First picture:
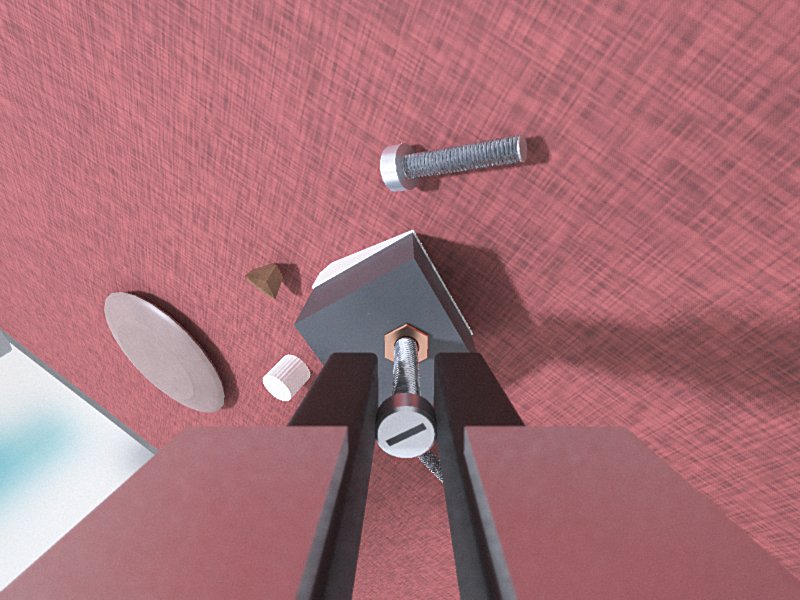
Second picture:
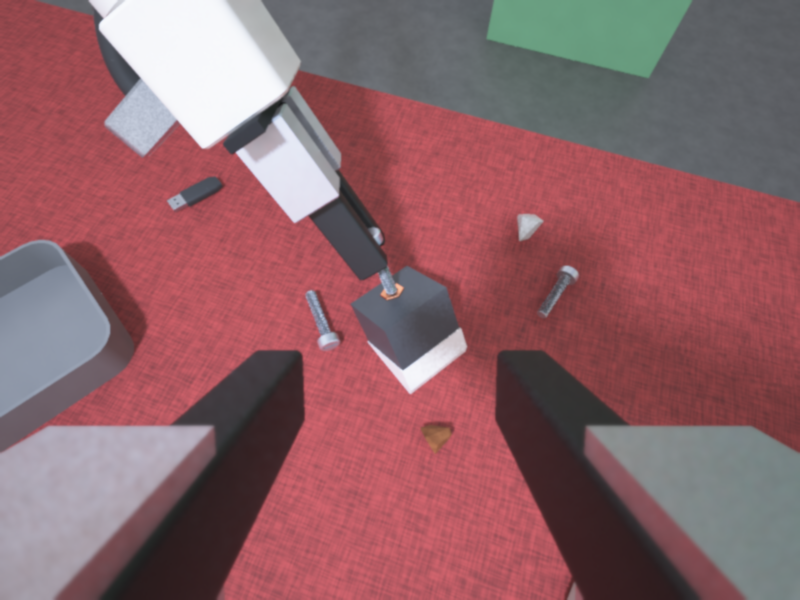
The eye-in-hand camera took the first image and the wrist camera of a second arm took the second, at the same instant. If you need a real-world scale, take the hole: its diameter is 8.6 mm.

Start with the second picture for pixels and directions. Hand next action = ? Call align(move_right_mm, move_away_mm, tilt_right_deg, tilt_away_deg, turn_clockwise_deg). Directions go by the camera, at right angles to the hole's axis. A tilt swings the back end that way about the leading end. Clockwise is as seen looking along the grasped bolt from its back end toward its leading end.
align(0.0, 0.2, 0, 0, 0)
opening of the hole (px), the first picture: [406, 347]
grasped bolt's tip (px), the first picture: [406, 347]
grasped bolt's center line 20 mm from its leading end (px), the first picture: [406, 378]
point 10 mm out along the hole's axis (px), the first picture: [406, 362]
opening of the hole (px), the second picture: [391, 291]
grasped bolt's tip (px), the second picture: [391, 291]
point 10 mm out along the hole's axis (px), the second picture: [387, 279]
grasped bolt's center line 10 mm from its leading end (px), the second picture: [386, 279]
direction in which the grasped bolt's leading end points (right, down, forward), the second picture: [0.31, 0.76, 0.58]
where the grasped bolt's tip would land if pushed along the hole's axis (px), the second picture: [391, 291]
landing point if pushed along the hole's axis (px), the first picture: [406, 347]
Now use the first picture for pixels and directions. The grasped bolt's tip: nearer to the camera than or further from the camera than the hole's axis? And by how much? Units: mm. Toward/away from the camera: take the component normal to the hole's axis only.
0 mm
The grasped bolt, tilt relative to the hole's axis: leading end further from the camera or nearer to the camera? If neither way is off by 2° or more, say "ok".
ok
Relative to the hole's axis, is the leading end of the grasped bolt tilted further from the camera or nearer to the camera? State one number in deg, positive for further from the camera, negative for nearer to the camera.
0
